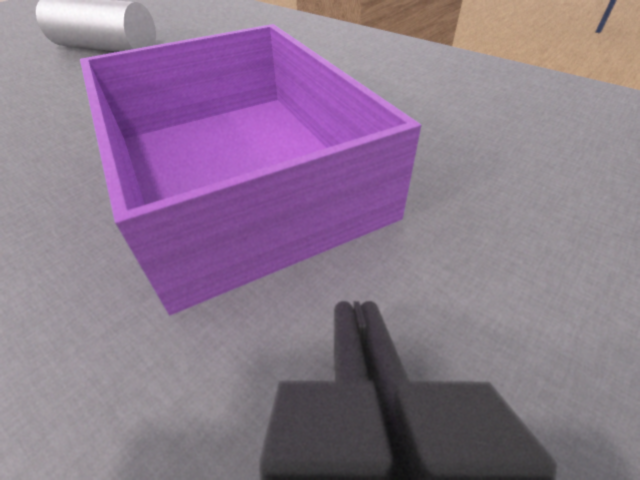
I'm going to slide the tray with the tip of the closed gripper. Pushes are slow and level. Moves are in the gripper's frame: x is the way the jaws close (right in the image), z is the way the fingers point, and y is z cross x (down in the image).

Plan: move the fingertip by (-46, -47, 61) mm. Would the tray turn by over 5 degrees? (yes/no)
no

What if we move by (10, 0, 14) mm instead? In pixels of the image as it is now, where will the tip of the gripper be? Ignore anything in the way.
(379, 318)

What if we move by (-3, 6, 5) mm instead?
(347, 342)

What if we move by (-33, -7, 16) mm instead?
(268, 299)

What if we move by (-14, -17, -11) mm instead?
(316, 294)
